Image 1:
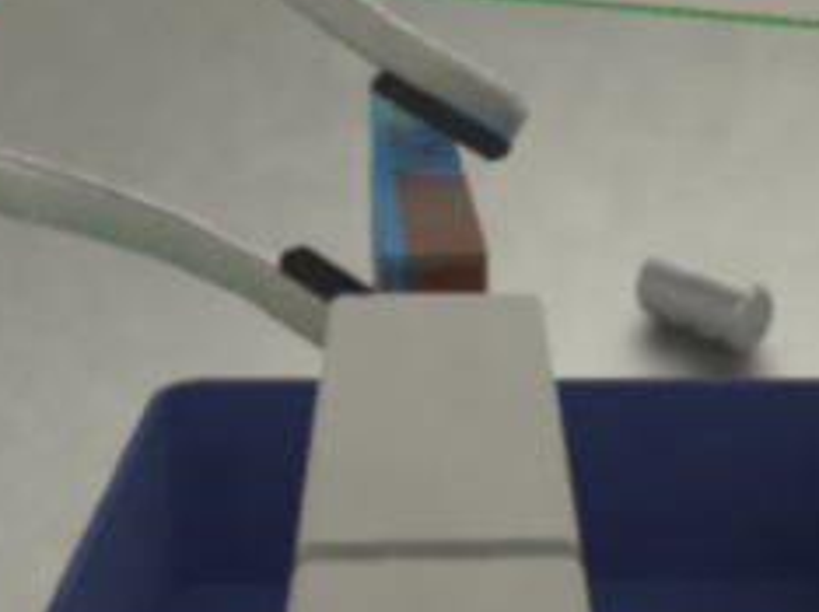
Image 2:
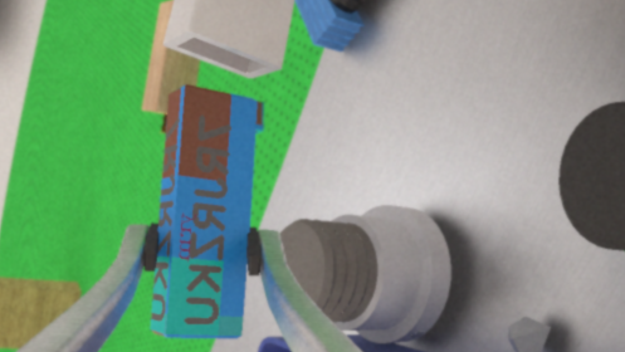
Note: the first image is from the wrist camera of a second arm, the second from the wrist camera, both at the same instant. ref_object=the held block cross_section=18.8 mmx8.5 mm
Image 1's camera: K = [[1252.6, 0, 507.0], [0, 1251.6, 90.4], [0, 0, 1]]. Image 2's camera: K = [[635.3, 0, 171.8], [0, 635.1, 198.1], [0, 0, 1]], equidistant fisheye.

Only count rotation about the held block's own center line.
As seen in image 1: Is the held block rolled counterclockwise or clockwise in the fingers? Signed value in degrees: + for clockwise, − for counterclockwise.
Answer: -27

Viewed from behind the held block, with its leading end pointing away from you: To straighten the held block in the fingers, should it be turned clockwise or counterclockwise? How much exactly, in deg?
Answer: 27° counterclockwise
